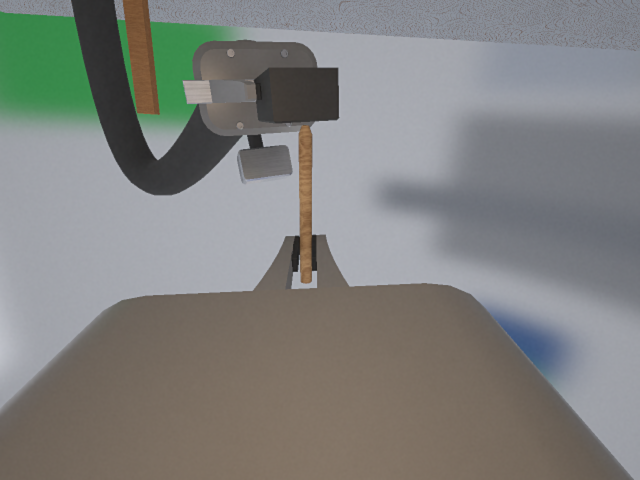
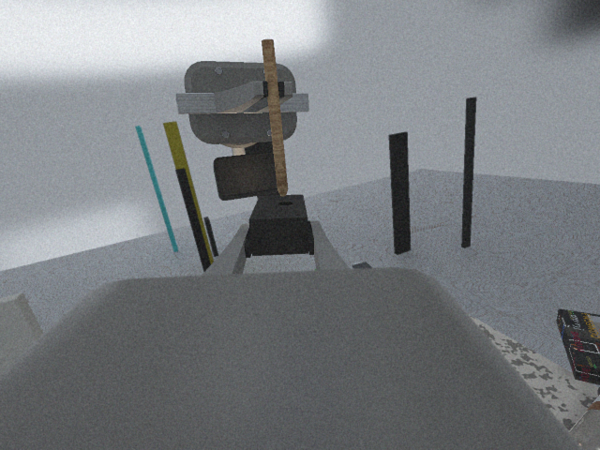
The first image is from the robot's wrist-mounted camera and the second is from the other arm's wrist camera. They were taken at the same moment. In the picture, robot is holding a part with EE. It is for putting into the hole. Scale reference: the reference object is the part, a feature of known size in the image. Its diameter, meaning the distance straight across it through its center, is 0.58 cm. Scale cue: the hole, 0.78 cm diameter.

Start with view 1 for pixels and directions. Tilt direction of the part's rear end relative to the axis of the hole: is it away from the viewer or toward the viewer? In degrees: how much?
0°

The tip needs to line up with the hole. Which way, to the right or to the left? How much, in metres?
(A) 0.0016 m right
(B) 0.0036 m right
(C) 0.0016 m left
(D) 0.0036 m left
C

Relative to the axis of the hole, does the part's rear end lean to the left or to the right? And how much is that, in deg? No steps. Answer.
left, 3°

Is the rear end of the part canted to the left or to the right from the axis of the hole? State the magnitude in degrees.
left, 3°

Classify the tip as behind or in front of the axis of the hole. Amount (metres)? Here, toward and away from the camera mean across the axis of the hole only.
in front, 0.0108 m

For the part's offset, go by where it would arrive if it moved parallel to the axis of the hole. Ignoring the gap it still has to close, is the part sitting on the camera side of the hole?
Yes
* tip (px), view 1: [305, 125]
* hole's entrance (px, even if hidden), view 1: [301, 120]
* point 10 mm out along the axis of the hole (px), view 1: [302, 144]
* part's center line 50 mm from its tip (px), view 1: [305, 237]
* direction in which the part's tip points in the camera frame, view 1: [0.01, -0.92, -0.39]
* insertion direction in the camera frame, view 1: [-0.04, -0.92, -0.39]
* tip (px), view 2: [283, 195]
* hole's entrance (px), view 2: [285, 203]
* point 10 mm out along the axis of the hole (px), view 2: [284, 184]
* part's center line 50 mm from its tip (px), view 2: [273, 96]
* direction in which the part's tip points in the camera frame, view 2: [0.08, 0.94, 0.34]
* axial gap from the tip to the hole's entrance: 0.0016 m
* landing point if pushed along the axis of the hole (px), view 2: [283, 198]
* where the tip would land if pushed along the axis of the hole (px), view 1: [305, 121]

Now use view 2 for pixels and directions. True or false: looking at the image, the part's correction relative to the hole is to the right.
True

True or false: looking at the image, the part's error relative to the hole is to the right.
False
